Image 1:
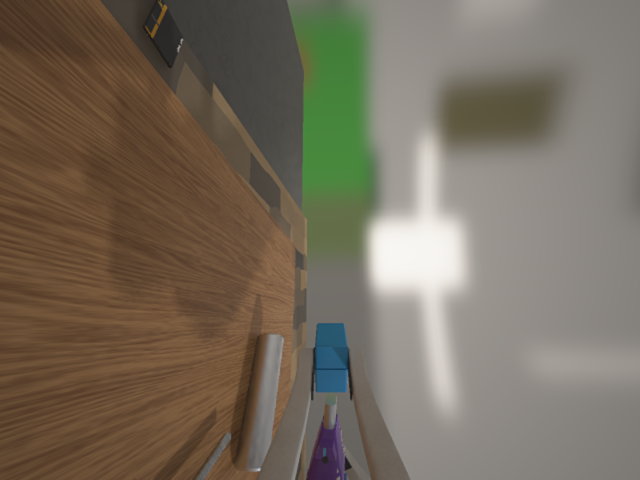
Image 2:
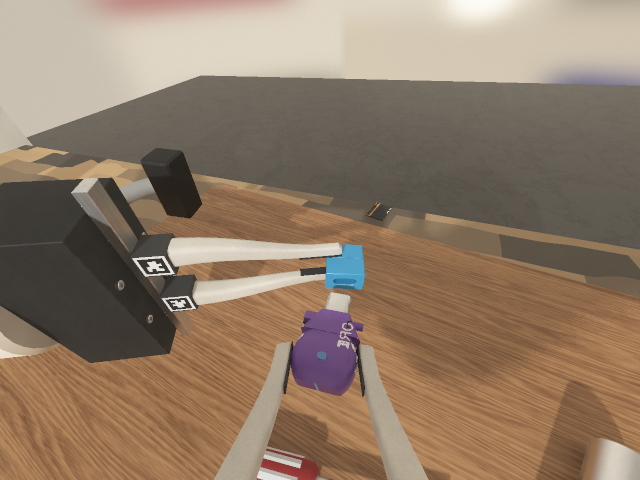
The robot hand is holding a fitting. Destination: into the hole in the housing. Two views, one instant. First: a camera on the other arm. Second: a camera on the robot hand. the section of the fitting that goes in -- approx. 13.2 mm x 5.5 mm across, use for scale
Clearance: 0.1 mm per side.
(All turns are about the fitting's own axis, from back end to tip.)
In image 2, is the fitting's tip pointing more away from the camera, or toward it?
away
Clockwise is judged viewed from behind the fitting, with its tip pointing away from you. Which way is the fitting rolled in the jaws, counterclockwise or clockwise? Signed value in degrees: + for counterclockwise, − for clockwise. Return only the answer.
+7
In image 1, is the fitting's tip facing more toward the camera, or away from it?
toward
